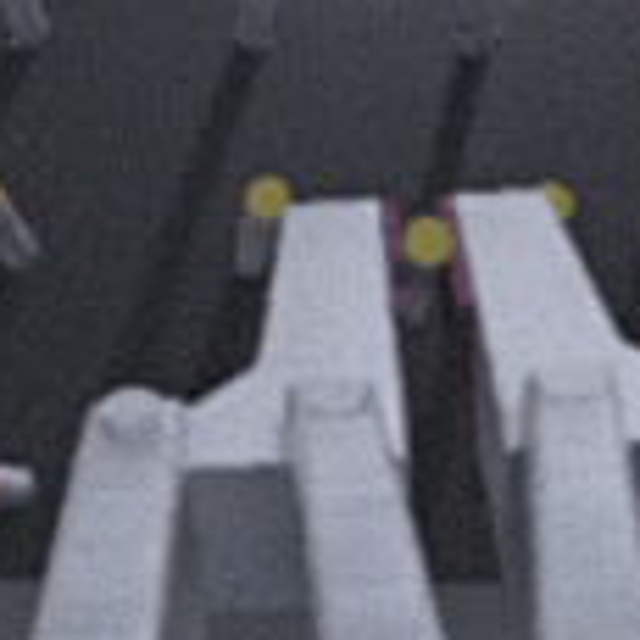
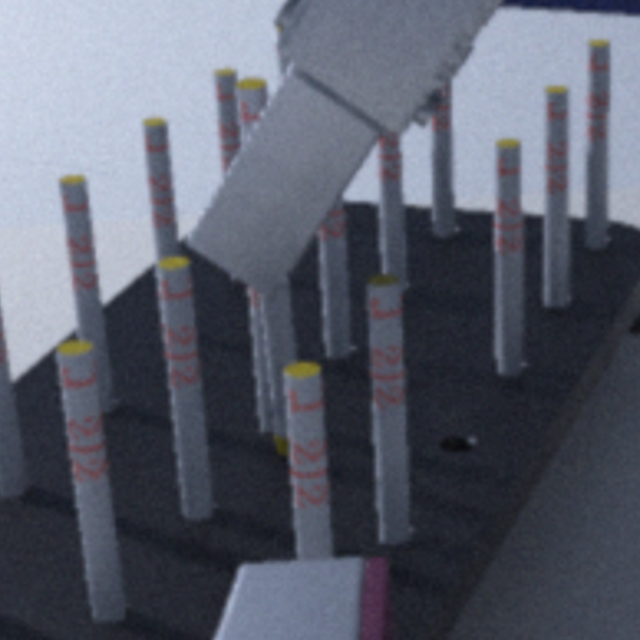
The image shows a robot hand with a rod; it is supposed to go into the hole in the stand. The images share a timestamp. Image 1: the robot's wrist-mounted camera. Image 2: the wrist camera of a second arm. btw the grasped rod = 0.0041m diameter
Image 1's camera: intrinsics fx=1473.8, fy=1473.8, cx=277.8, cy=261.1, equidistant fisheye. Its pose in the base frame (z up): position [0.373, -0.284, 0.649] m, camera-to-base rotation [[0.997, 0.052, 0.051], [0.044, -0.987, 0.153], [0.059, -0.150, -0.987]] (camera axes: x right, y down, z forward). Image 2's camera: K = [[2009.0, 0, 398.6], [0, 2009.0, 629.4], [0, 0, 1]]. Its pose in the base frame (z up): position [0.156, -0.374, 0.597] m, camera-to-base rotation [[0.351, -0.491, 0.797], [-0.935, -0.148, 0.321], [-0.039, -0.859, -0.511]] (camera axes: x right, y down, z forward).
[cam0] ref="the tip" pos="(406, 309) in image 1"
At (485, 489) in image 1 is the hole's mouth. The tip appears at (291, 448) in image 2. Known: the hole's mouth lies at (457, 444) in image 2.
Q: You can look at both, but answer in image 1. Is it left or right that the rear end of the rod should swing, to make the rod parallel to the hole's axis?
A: Right
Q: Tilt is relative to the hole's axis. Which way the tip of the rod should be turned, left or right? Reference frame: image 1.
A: It should be turned to the left.
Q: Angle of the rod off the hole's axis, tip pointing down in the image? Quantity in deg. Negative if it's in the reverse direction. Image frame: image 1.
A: -1
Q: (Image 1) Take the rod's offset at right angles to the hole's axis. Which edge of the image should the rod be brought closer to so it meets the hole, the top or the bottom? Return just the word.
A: bottom
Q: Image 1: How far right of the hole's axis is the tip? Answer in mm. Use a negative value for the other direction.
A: -9.9
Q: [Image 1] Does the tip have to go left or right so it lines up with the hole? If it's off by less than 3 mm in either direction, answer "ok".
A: Right
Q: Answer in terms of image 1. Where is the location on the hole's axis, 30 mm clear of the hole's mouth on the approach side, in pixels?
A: (541, 490)
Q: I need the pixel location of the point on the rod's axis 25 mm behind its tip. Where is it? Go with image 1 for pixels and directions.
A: (414, 284)
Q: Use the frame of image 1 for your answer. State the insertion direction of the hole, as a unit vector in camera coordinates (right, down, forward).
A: [-0.06, 0.15, 0.99]
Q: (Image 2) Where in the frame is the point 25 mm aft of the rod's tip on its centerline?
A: (274, 295)
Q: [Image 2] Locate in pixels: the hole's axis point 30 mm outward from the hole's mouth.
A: (452, 250)
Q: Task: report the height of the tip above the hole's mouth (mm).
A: 1.4
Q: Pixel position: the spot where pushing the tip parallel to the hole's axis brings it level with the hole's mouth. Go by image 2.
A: (292, 457)
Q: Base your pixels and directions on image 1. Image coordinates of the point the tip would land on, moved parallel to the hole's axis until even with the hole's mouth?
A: (405, 310)
